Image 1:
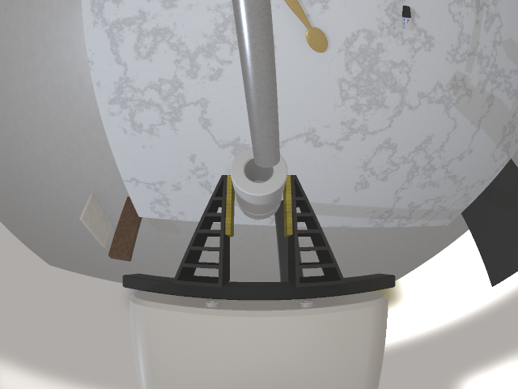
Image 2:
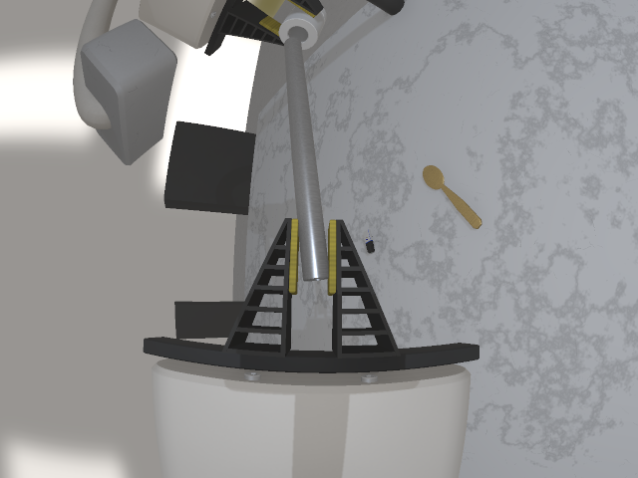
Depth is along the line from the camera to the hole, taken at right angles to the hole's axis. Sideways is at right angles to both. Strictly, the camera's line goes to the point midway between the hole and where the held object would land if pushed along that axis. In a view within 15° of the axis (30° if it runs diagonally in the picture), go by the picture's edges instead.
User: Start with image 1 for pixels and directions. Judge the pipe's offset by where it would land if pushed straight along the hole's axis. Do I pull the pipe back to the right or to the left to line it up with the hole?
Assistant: left

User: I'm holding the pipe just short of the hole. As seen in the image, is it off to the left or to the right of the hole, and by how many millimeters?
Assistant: To the right, 3.1 mm

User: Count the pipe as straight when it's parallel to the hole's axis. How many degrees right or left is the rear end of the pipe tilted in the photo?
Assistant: 6° left.

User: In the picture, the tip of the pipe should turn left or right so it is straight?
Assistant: left

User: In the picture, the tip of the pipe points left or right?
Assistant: right

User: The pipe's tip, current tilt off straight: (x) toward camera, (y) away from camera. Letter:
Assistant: x

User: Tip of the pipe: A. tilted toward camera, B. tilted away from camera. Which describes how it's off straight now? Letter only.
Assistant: A
